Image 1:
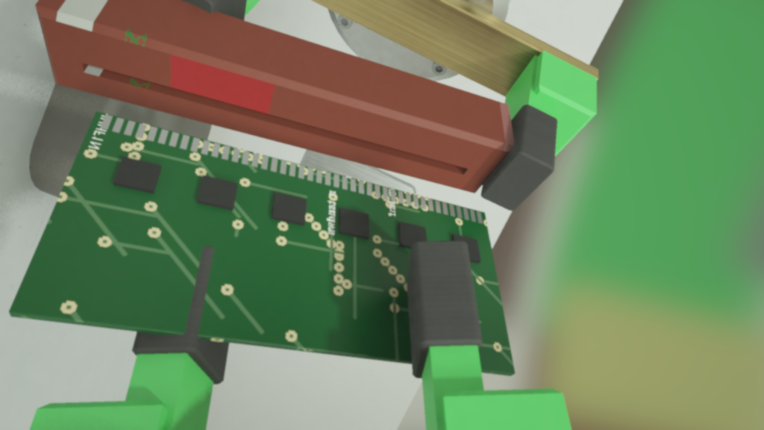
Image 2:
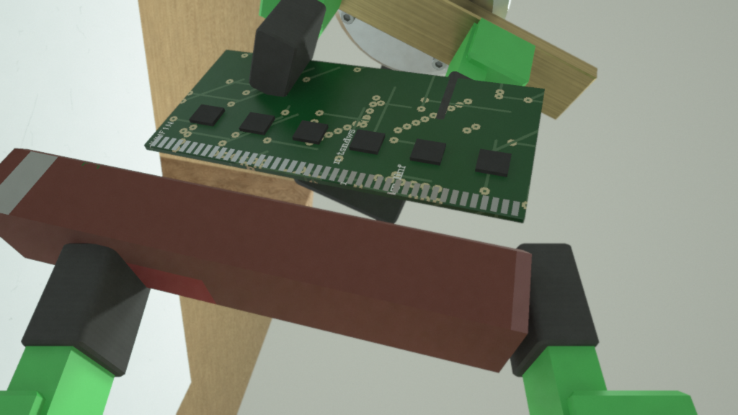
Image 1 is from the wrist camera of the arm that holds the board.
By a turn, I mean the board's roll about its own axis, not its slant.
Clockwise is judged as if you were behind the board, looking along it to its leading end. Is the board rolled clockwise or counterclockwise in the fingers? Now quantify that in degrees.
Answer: clockwise, 24 deg

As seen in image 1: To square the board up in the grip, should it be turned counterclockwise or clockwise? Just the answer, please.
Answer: counterclockwise

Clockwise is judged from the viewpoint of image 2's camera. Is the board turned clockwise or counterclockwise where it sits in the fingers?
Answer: counterclockwise

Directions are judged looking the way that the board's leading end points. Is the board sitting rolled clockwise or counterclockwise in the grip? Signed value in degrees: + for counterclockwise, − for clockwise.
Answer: -24
